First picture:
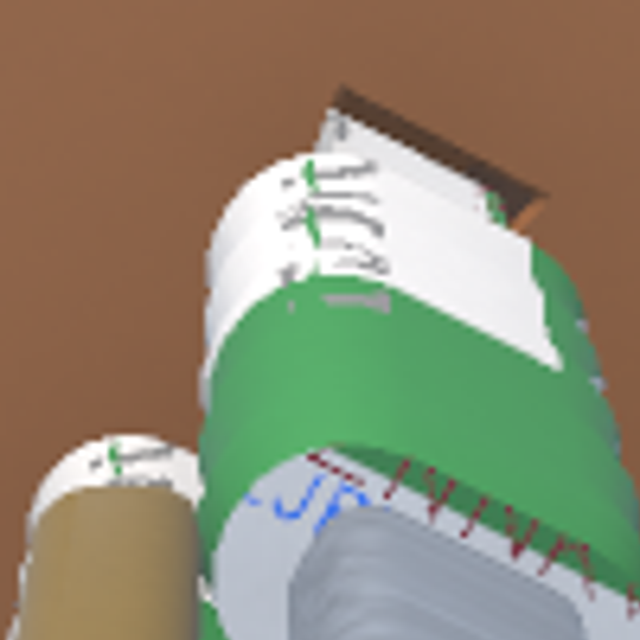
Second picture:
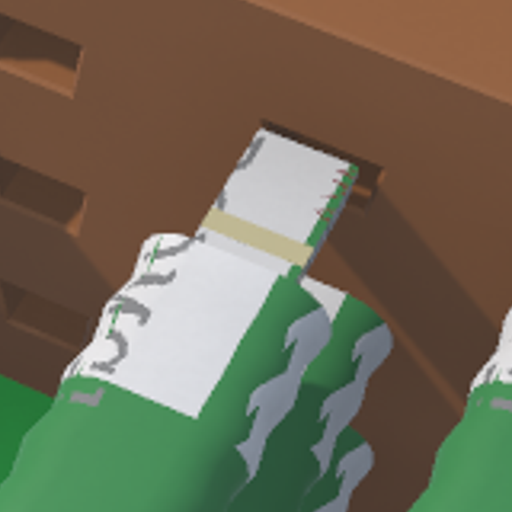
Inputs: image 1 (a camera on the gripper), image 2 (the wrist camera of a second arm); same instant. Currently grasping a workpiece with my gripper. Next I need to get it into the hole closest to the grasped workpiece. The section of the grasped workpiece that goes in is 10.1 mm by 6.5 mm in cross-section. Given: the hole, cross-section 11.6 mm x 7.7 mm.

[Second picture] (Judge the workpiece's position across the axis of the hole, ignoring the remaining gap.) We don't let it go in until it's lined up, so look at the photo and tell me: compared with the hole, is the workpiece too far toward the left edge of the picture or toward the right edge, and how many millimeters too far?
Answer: Toward the left edge, 1.1 mm

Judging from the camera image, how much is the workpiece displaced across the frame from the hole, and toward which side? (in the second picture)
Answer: 1.1 mm toward the left

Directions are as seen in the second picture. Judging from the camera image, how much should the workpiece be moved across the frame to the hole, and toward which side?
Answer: 1.1 mm toward the right
